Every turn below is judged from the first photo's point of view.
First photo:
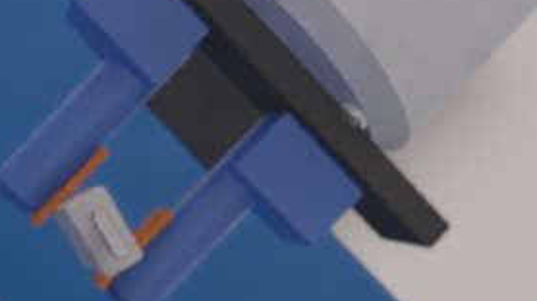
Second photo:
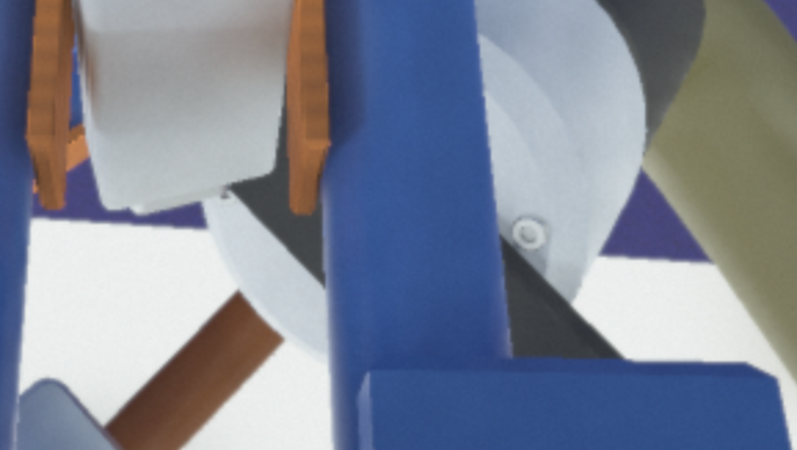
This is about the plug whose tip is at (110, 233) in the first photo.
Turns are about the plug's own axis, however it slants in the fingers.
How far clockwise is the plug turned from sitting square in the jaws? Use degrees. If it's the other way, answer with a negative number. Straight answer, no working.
15
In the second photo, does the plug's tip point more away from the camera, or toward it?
Away
